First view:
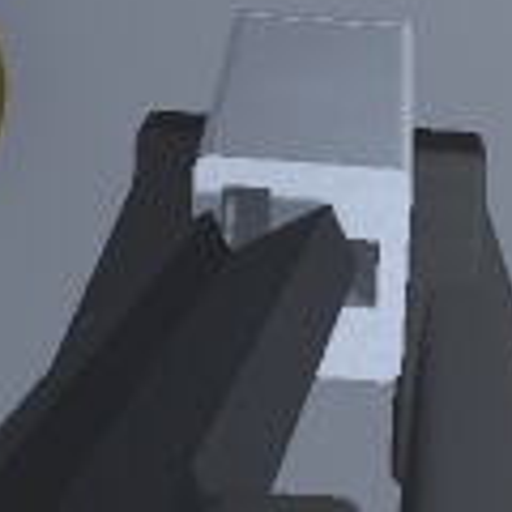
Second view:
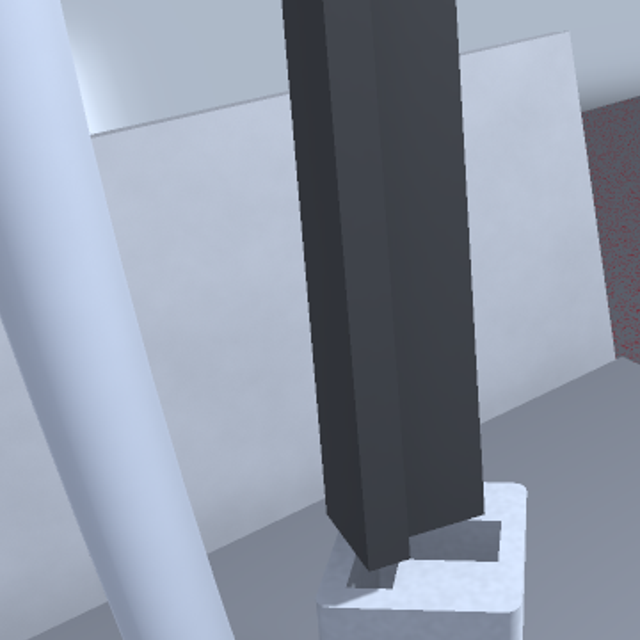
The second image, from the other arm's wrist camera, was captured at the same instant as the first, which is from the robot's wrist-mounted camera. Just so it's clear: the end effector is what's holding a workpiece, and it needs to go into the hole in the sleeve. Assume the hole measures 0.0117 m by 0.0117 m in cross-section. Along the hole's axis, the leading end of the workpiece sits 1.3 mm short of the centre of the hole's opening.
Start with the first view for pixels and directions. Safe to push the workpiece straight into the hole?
No. Swing the workpiece's tail end 5 degrees right and 12 degrees to the far side, pivoting on its tip. Twist it 31 degrees clockwise, as seen from its tail end. Shift the workpiece 2 mm right. Then push it straight in.
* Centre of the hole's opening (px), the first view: (297, 268)
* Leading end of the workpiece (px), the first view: (274, 268)
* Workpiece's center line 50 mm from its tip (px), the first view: (144, 497)
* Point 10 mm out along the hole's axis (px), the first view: (289, 333)
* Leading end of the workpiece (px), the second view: (412, 521)
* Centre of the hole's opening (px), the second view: (430, 538)
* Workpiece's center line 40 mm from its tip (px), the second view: (377, 38)
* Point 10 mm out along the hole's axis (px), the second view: (428, 438)
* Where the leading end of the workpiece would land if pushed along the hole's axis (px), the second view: (412, 534)
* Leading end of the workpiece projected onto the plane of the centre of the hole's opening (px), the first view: (275, 260)
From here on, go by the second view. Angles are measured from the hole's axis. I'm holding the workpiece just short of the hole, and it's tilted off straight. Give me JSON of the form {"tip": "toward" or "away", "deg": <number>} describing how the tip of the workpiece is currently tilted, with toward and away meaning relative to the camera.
{"tip": "toward", "deg": 13}
